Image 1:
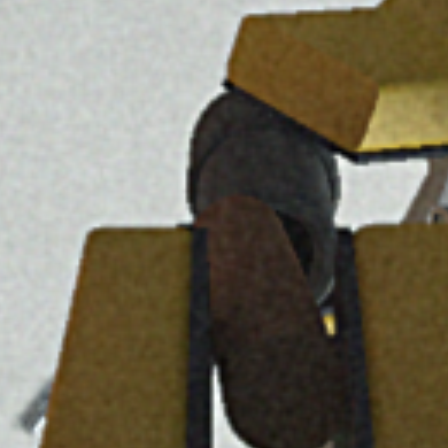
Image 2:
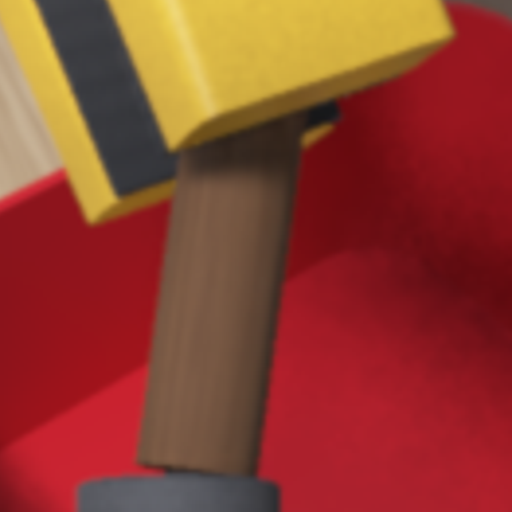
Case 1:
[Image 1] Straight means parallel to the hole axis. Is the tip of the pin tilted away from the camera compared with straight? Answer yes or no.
yes

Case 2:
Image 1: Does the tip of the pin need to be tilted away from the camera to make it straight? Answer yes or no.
no

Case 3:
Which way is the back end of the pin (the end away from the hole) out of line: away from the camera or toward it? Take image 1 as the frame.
Toward it

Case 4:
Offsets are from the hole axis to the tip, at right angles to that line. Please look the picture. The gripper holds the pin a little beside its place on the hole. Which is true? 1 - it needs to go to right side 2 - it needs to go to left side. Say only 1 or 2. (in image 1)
1

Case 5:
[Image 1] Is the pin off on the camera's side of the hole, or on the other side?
the camera's side

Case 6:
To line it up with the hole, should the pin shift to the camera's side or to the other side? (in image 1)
the other side

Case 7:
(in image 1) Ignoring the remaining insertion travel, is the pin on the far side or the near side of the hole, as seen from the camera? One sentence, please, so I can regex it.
It is on the near side.

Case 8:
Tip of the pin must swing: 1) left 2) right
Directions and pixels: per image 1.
2

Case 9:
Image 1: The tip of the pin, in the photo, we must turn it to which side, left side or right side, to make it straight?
right
